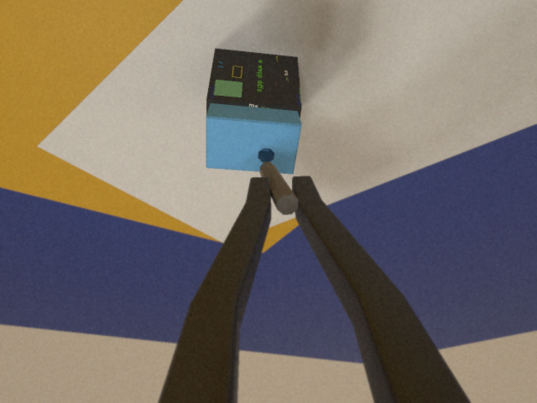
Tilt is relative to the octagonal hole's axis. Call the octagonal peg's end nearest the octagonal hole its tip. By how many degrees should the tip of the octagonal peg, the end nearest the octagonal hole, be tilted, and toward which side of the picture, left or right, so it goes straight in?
7.5° to the right

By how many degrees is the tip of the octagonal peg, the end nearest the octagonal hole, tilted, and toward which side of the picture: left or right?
7.5° to the left

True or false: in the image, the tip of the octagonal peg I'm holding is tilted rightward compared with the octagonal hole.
False

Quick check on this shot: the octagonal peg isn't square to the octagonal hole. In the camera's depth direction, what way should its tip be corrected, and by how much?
Toward the camera, 13.0°
